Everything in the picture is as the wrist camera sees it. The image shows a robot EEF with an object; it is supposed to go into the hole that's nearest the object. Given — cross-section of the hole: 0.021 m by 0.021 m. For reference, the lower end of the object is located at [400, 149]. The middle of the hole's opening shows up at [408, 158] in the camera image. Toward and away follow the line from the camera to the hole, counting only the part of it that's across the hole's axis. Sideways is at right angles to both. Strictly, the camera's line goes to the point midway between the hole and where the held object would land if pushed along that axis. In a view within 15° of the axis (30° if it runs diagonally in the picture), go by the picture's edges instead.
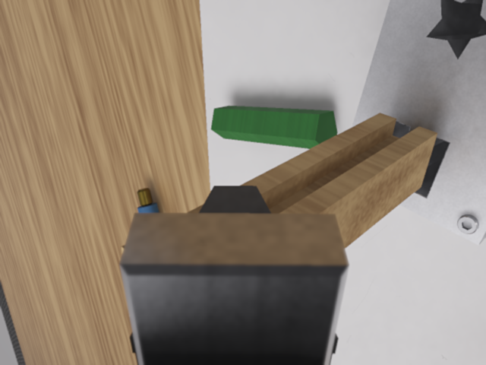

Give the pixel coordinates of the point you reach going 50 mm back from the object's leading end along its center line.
[312, 207]

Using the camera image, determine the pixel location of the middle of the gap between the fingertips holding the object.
[234, 233]

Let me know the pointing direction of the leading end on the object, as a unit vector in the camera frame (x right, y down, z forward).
[0.70, -0.35, 0.63]

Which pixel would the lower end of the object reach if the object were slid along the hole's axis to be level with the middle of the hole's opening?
[409, 145]

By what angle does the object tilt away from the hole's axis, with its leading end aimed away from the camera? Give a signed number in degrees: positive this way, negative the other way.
-5

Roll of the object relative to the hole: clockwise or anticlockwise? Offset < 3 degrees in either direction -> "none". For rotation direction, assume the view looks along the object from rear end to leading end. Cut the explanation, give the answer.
none

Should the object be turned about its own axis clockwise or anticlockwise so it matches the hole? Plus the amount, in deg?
Clockwise, 2 degrees

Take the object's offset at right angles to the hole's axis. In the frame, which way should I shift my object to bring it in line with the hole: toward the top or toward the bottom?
bottom

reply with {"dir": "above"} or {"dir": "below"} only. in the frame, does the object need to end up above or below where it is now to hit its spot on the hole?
{"dir": "below"}

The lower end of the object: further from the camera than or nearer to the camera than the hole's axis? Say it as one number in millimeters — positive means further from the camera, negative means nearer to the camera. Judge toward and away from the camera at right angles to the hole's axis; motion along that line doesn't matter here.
-2.3

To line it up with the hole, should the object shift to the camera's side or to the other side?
the other side

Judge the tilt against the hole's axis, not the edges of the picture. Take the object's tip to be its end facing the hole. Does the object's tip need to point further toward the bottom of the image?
Yes

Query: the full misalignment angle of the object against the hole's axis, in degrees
7 degrees
